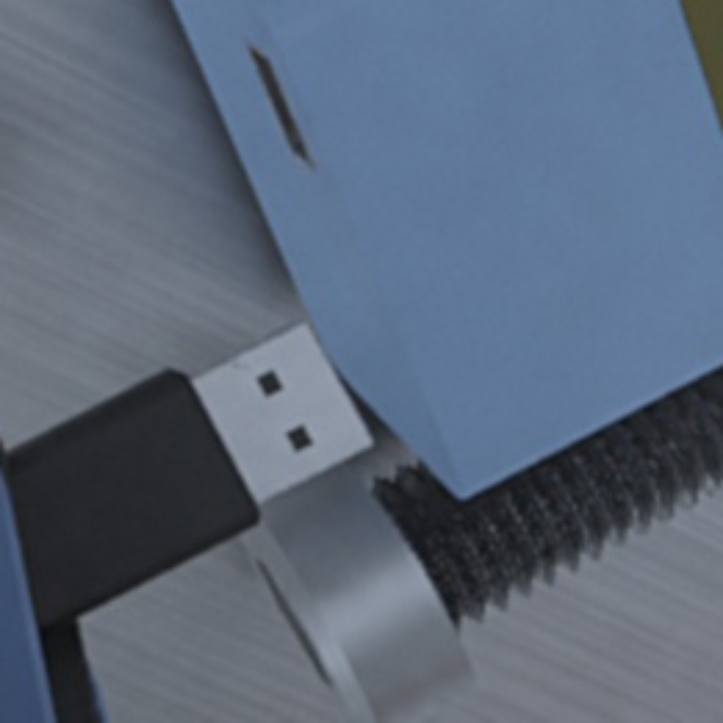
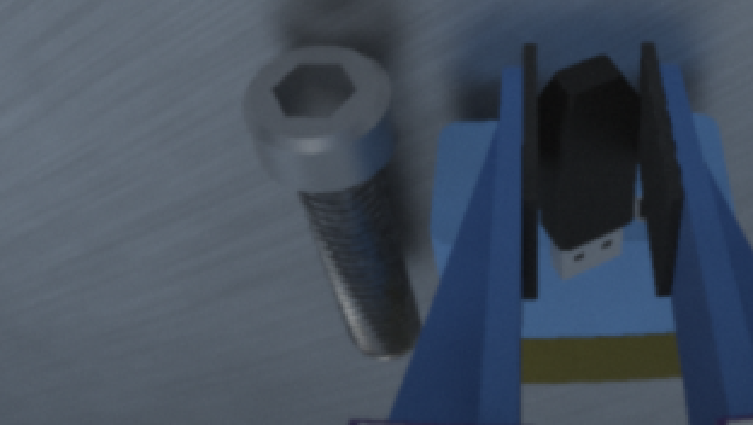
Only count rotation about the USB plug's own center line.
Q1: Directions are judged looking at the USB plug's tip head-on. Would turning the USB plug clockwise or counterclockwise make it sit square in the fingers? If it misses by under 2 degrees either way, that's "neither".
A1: counterclockwise
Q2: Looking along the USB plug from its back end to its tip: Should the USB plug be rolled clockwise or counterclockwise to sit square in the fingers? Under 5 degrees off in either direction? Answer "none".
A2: clockwise
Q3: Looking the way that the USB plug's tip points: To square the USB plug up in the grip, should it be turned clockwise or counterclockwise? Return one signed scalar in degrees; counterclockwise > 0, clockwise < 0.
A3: -27.2
